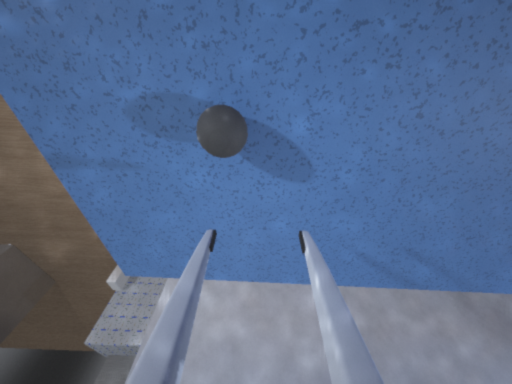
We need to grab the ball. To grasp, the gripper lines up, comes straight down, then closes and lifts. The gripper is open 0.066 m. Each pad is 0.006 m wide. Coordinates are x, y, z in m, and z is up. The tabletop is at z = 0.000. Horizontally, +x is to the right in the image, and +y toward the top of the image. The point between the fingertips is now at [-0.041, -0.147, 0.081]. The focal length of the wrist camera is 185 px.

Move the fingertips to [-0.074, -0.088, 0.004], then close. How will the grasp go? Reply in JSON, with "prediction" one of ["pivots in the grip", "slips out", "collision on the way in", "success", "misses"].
{"prediction": "success"}

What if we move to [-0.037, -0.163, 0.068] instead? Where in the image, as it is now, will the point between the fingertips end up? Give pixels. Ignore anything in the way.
[262, 233]

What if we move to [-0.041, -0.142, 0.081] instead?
[257, 228]

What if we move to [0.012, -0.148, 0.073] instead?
[321, 227]

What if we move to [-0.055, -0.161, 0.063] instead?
[243, 227]
